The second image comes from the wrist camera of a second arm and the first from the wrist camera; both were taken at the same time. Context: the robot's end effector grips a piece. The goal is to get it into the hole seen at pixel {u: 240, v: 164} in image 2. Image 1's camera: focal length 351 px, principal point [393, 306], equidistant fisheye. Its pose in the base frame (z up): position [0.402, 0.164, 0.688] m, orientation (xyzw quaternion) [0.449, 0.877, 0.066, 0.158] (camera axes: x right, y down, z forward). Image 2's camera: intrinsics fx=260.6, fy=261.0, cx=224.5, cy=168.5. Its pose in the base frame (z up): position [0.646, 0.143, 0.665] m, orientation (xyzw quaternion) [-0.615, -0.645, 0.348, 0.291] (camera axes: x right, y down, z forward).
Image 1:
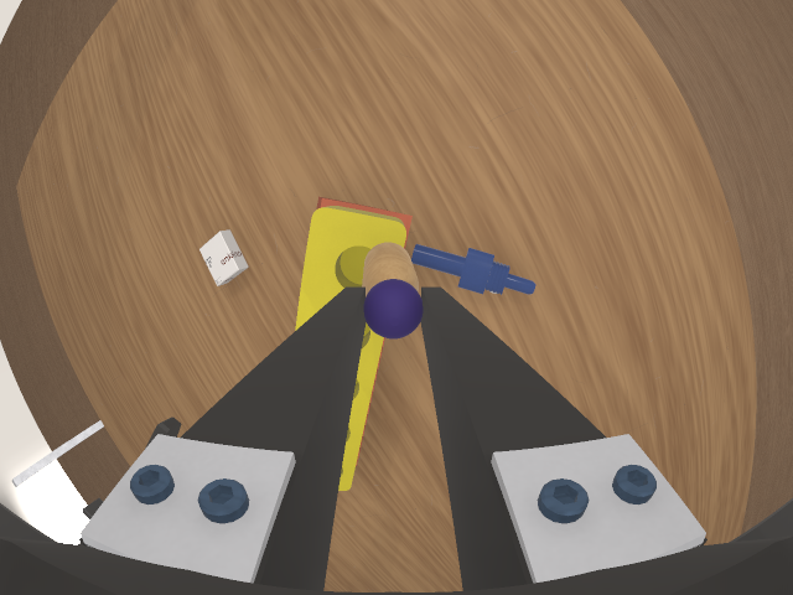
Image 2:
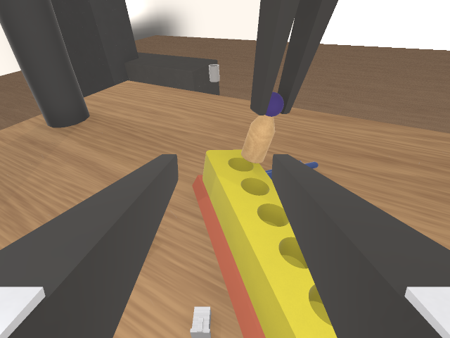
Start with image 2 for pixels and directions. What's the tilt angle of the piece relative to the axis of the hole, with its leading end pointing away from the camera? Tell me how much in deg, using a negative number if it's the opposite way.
+2
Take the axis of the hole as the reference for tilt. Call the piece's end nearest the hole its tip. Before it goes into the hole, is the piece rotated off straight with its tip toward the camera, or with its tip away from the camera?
It's rotated with its tip away from the camera.
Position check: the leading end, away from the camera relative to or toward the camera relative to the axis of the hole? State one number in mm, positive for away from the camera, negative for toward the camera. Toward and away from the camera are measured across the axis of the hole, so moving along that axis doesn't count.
+11.5
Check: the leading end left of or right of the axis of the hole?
right
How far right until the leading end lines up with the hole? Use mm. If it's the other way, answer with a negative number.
-8.5
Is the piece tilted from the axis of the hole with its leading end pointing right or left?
left
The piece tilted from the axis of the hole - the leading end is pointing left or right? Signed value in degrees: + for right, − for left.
-5
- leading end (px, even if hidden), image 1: [387, 265]
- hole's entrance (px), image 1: [359, 269]
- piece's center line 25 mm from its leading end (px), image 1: [390, 282]
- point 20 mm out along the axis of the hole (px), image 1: [354, 279]
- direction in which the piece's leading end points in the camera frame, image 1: [-0.05, -0.39, 0.92]
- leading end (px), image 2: [252, 156]
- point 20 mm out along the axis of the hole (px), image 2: [245, 144]
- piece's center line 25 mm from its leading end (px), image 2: [260, 133]
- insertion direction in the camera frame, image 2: [-0.16, 0.84, 0.53]
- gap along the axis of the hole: 4.2 mm
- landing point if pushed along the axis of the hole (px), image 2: [251, 160]
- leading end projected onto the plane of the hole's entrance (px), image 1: [387, 263]
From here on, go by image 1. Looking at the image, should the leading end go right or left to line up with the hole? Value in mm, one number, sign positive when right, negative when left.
-13.9
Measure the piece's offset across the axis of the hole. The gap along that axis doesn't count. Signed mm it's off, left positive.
-13.9 mm
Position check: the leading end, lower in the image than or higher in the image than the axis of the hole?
higher
